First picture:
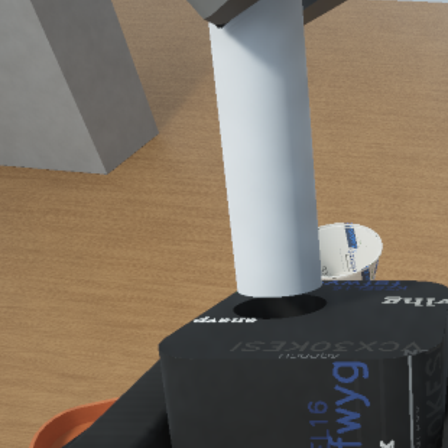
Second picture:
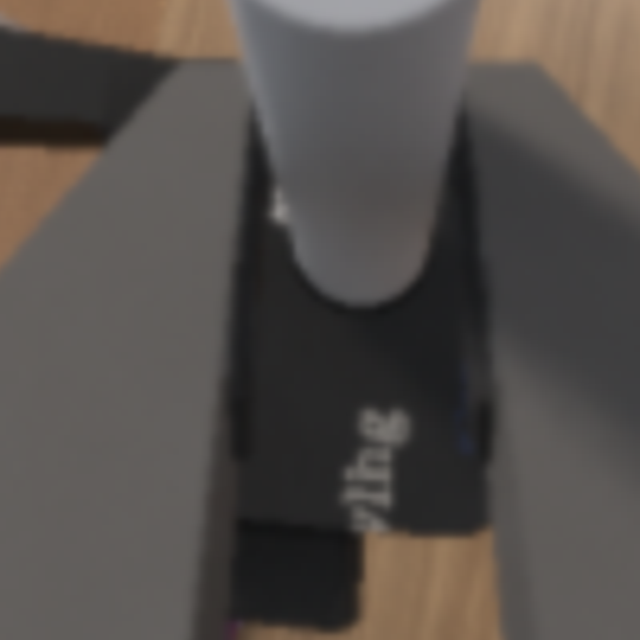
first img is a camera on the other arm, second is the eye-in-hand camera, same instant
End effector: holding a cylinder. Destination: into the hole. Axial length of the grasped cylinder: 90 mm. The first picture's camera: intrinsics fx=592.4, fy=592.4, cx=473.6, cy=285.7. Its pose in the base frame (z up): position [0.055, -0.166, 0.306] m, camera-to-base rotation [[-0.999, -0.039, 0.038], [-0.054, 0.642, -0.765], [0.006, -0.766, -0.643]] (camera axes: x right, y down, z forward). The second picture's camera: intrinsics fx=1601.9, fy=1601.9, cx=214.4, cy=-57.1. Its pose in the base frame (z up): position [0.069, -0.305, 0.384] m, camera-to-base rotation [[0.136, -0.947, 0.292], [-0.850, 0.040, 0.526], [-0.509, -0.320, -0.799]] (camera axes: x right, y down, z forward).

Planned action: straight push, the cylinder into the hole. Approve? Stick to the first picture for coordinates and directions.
Yes. It's lined up and straight, so guide it straight in.
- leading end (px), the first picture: (280, 286)
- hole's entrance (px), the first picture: (281, 305)
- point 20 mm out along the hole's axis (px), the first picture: (270, 178)
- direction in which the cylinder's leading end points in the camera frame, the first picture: [0.00, 0.97, 0.25]
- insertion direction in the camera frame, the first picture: [0.00, 0.97, 0.25]
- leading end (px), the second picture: (360, 236)
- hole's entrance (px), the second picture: (360, 239)
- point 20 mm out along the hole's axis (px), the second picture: (360, 202)
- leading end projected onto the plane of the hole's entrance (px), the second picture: (360, 241)
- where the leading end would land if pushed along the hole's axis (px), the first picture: (282, 305)
